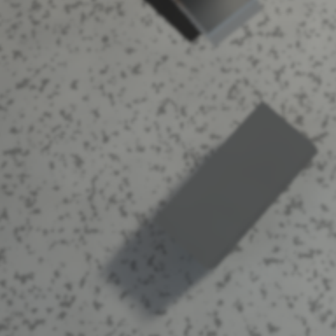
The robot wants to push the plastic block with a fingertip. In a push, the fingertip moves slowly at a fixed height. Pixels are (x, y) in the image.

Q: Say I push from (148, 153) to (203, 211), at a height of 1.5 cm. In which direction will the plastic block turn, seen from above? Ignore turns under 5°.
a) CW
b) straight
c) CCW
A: c
